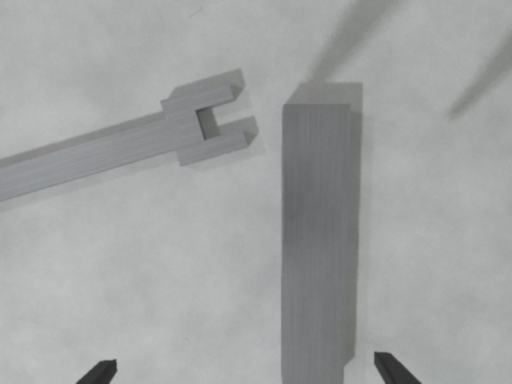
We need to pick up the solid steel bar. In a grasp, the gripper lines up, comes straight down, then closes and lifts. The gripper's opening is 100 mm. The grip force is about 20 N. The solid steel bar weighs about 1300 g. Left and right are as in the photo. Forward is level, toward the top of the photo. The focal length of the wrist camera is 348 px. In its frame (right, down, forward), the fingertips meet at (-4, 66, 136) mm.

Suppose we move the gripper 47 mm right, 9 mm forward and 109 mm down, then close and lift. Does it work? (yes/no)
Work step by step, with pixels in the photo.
Open fingertips: (245, 258) and (388, 254)
Their height above the table: 13 mm
Way in: clear.
The fingers overlap it by 7 mm from their tips.
Width at the pads: 43 mm
Once gripped, the pads press on it head-on.
Weight: about 1300 g
Center of mass: (312, 250), 3 mm horizontally from the middle of where it's gripped
The pads can hold that.
Answer: yes

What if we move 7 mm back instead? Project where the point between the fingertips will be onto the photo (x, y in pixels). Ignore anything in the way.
(244, 377)

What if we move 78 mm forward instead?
(244, 160)

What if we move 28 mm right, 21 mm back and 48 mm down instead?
(301, 344)

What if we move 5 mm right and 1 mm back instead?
(259, 364)

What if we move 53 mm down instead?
(248, 303)

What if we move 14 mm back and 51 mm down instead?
(248, 330)

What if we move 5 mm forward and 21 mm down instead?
(245, 323)
